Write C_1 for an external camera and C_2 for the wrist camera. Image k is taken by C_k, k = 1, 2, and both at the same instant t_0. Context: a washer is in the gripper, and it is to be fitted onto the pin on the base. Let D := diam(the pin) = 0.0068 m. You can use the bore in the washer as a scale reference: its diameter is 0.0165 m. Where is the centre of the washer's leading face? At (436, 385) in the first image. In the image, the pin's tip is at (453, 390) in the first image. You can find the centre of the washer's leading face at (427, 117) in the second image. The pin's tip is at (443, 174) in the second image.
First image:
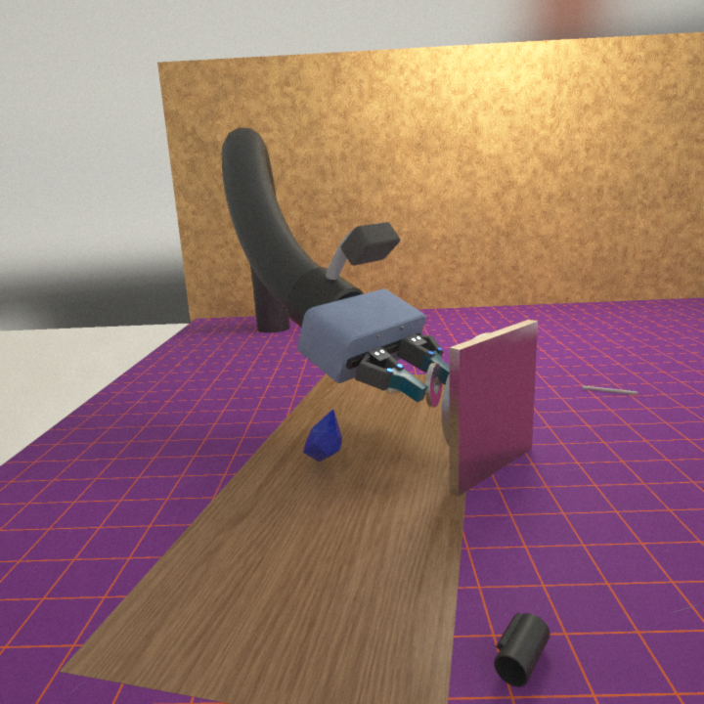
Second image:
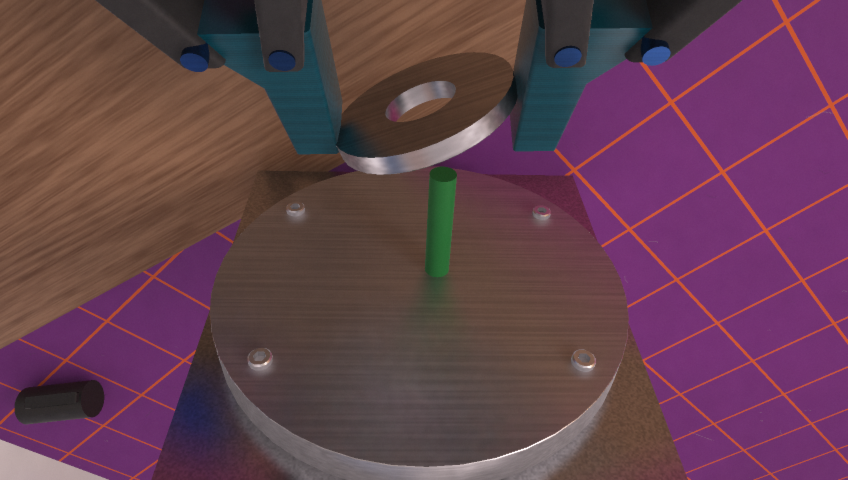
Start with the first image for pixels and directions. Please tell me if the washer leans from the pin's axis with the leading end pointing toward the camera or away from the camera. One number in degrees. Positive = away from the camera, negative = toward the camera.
20
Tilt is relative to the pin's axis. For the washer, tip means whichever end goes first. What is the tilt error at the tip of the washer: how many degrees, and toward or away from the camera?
20° away from the camera
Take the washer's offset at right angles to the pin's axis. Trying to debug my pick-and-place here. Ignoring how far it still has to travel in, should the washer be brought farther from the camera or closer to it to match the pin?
Farther
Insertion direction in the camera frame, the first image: [0.69, 0.17, -0.71]
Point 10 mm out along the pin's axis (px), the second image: (445, 138)
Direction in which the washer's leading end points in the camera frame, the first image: [0.91, 0.05, -0.41]
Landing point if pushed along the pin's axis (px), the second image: (424, 179)
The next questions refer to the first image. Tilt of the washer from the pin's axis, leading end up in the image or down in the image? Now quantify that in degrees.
Up, 10 deg
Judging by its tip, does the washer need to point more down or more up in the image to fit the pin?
down
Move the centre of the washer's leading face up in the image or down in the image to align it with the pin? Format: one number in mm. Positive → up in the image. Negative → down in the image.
0
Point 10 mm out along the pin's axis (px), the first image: (445, 387)
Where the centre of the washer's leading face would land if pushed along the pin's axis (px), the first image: (450, 389)
